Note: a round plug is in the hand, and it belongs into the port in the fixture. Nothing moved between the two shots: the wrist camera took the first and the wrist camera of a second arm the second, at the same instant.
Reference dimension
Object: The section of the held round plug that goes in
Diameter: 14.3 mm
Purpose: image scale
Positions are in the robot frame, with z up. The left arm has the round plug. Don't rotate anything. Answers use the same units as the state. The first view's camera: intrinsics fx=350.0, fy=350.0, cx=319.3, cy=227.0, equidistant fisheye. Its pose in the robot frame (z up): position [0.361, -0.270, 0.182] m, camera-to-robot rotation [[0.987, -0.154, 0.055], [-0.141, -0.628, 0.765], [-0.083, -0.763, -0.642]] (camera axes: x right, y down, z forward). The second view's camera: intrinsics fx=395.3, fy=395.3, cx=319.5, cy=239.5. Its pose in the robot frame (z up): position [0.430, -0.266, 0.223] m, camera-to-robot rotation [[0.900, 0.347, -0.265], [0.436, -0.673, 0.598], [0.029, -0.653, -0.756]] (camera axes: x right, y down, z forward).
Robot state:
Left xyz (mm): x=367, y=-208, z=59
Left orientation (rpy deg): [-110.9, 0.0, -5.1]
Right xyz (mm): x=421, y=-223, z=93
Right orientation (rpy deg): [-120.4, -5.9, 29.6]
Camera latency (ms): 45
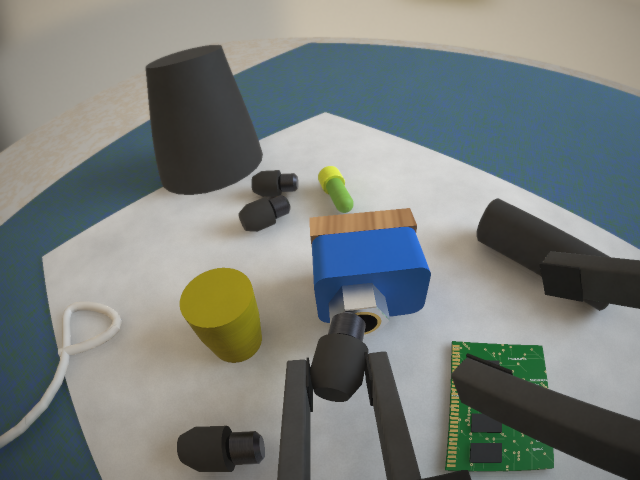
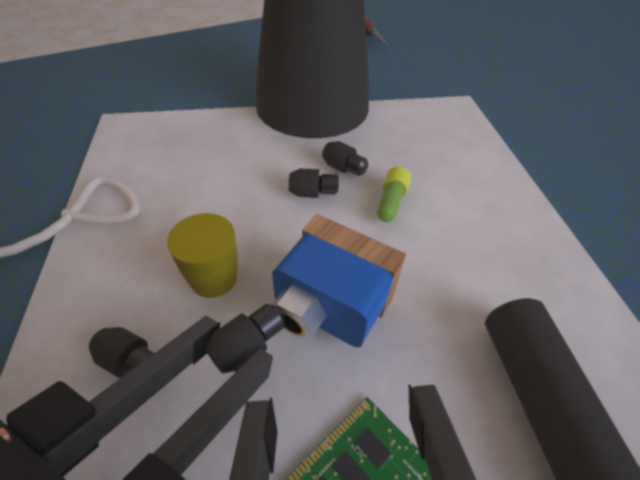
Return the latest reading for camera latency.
45 ms
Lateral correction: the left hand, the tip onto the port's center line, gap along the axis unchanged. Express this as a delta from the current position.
x=5, y=0, z=-7
